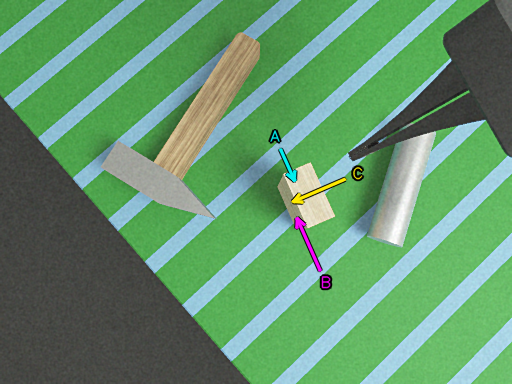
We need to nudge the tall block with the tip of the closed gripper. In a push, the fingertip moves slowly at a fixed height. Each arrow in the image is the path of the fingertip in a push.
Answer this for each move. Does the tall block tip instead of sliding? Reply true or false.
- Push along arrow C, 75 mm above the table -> true
